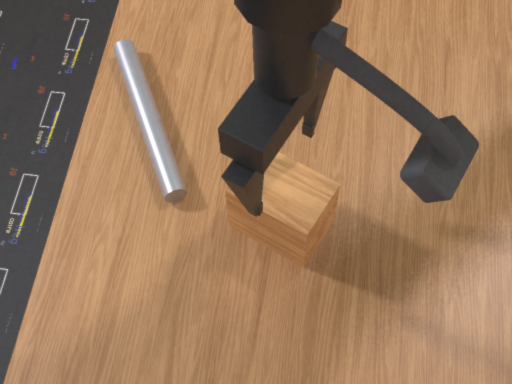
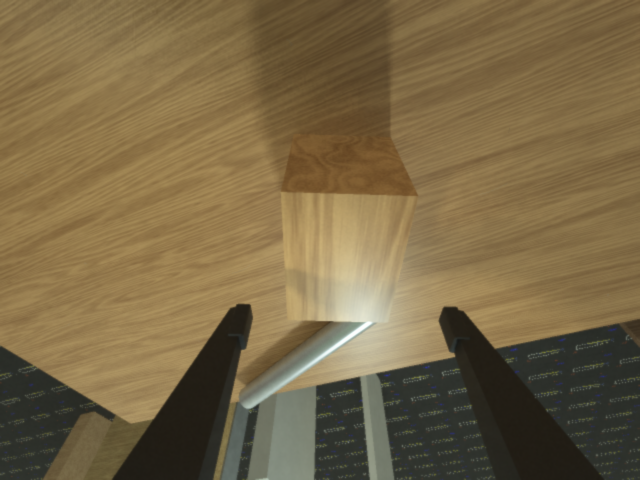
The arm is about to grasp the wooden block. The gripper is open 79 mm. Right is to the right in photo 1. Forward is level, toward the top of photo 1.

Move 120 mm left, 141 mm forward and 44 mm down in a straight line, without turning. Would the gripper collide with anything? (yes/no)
no
